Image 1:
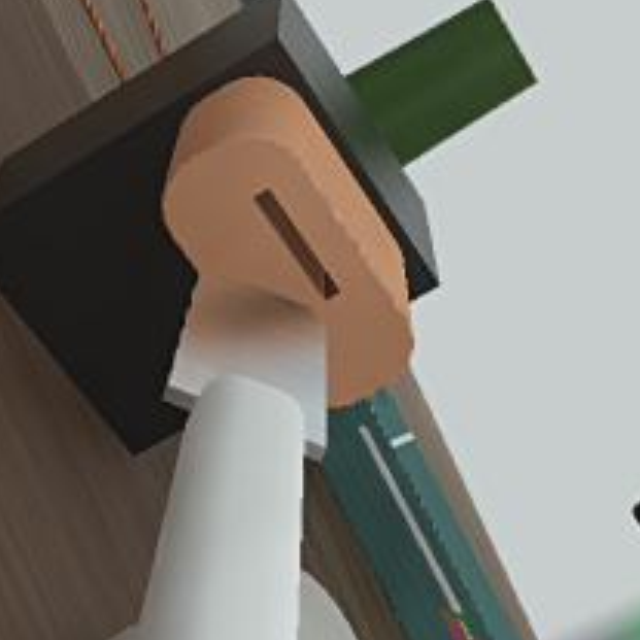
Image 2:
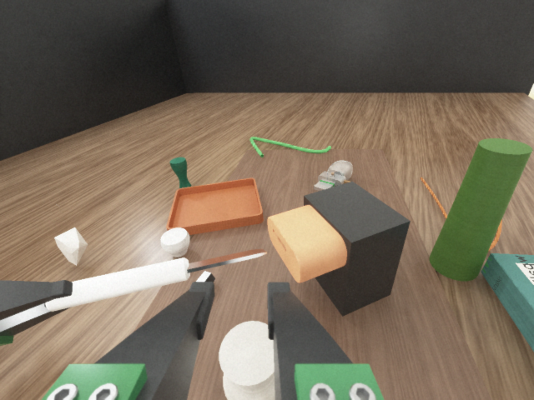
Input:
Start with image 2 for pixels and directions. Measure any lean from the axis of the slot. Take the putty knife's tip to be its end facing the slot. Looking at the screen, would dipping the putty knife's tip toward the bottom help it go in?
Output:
No

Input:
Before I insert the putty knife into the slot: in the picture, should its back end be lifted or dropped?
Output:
Dropped

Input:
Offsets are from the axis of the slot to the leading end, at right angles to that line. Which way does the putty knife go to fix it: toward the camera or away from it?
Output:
Toward the camera, 5 mm.

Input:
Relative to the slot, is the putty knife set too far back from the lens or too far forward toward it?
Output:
Too far back from the lens, 5 mm.

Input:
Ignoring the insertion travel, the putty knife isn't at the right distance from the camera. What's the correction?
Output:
Bring it closer to the camera.

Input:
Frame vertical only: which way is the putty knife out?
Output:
Toward the bottom

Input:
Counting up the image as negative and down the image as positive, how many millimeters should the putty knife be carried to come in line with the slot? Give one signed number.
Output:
-5 mm

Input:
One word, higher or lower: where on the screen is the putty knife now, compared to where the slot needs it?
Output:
lower

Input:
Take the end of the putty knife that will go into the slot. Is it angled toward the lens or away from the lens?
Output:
Toward the lens
